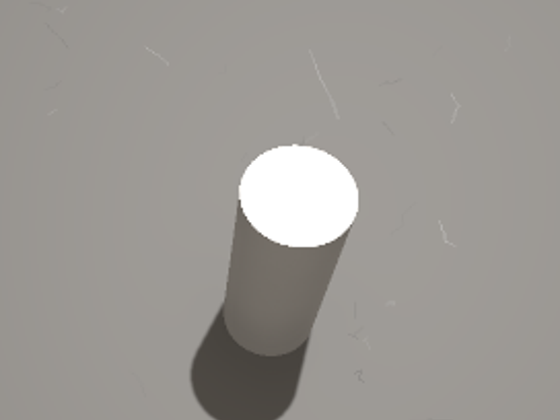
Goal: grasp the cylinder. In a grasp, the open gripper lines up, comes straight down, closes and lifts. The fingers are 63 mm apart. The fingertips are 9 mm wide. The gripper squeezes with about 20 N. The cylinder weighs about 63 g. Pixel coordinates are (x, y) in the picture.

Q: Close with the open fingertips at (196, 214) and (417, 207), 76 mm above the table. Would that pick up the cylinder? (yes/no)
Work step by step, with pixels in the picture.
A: Way in: clear.
The fingers overlap it by 8 mm from their tips.
Width at the pads: 32 mm
Once gripped, the pads press on it head-on.
Weight: about 63 g
Center of mass: (281, 261), 1 mm horizontally from the middle of where it's gripped
The pads can hold that.
Answer: yes
